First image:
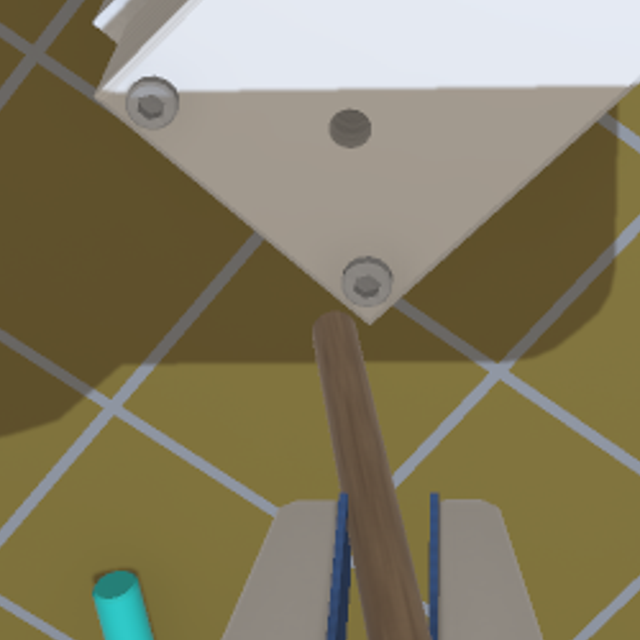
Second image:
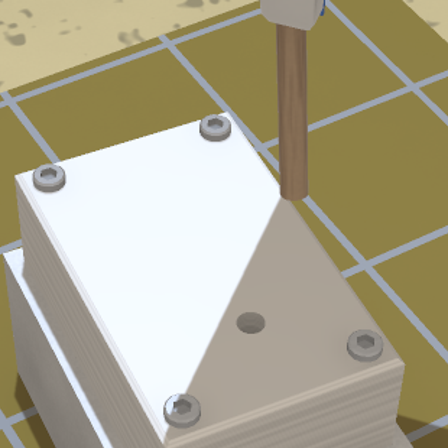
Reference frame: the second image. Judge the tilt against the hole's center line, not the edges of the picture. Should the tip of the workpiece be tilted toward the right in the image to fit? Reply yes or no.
no
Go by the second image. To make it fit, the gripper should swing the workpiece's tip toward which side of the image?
Left
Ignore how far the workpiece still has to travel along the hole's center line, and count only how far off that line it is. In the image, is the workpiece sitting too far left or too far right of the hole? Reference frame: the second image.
Right
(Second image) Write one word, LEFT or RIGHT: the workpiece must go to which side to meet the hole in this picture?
LEFT
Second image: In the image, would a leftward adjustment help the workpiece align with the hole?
Yes
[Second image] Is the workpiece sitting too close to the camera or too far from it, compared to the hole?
Too close
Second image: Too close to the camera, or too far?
Too close.
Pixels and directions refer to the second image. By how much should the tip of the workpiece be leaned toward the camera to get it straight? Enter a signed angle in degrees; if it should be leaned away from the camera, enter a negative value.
-11°
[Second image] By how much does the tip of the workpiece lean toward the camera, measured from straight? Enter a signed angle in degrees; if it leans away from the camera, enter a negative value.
11°
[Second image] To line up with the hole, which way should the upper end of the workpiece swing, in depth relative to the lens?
Toward the lens
